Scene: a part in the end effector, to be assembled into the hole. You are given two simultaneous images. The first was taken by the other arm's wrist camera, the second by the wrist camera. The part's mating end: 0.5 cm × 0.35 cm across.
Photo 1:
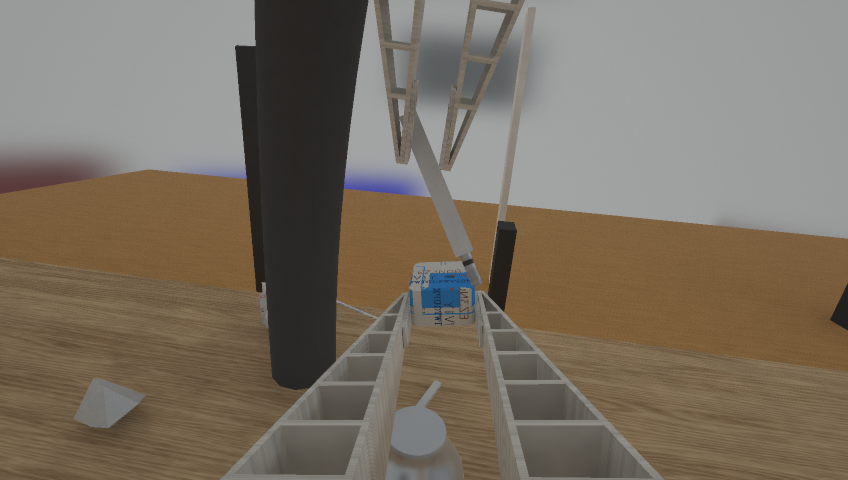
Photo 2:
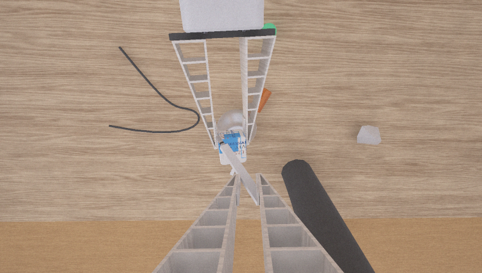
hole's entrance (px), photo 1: (449, 276)
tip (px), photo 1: (477, 284)
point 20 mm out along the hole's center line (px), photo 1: (447, 238)
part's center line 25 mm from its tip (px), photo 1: (456, 233)
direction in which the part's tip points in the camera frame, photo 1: [0.37, 0.92, -0.09]
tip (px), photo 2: (217, 136)
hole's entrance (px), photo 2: (229, 148)
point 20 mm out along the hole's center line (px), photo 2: (232, 158)
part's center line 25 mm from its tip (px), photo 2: (228, 153)
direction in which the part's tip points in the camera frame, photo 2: [-0.50, -0.66, 0.56]
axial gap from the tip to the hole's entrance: 3.6 mm
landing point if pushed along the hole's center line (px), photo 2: (217, 135)
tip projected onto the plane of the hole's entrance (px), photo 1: (477, 292)
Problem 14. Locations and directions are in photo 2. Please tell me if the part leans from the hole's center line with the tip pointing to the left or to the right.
left
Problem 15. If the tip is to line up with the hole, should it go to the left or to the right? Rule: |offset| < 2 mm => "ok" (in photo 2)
right
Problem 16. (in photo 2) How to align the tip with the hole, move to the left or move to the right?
right
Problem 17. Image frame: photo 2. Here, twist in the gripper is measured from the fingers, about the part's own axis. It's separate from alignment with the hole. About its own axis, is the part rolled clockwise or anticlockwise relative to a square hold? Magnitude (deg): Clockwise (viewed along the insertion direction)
Unclear from this view: probably between 52.0° clockwise and 5.0° anticlockwise. I'd look again from closer, or from another side.
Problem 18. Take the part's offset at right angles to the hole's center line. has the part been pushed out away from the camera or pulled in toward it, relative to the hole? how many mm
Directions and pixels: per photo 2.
pulled in toward the camera, 20.0 mm
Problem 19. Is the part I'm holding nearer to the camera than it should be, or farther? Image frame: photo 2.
It's nearer than it should be.
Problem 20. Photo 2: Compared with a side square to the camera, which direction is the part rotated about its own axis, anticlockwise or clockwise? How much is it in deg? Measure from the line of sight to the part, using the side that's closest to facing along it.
Can't tell exactly from this view: probably between 43.0° clockwise and 19.0° anticlockwise. I'd look again from closer, or from another side.
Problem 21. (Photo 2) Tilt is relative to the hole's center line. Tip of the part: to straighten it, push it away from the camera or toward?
Away
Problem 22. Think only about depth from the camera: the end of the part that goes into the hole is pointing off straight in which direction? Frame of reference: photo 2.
Toward the camera
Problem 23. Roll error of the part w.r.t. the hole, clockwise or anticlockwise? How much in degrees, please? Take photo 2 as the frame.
Can't tell exactly from this view: probably between 12.0° clockwise and 45.0° anticlockwise. A closer look or another angle would help.
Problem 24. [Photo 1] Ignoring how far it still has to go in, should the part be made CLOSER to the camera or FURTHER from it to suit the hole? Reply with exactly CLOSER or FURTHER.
FURTHER
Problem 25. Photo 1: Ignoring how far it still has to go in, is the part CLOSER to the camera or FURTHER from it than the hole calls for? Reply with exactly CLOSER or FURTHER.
CLOSER
